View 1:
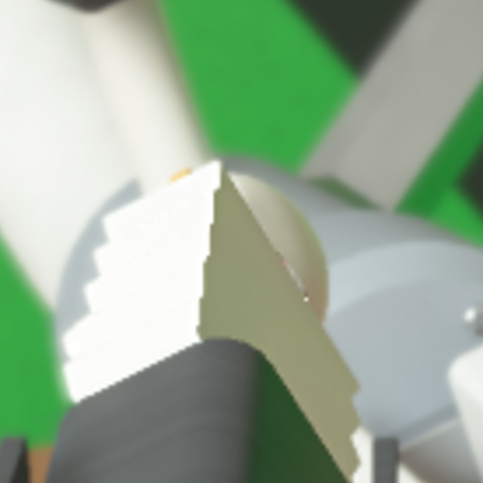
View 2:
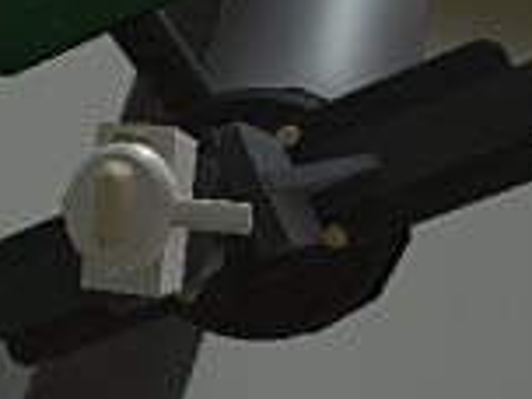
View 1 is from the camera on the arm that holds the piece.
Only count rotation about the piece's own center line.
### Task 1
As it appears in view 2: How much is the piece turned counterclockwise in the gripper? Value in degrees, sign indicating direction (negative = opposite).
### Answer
-29

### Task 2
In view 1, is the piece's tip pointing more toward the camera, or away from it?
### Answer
away

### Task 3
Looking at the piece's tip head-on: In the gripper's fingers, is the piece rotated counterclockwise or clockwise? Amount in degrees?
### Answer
clockwise, 29°

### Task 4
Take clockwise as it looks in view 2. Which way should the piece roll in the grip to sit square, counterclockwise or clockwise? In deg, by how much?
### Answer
counterclockwise, 29°
